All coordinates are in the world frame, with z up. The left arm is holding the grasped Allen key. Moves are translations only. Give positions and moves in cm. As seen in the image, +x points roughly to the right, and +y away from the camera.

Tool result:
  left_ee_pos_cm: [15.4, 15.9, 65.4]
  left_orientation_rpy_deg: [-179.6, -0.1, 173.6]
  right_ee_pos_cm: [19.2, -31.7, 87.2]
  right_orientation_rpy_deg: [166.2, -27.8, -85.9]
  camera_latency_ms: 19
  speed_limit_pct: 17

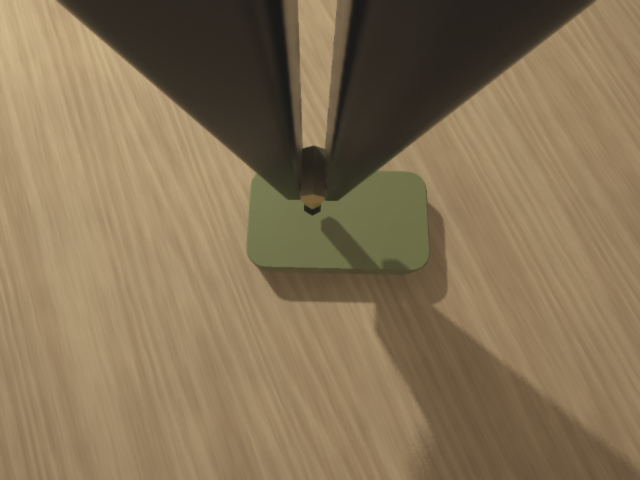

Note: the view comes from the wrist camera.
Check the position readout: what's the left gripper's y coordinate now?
15.9 cm
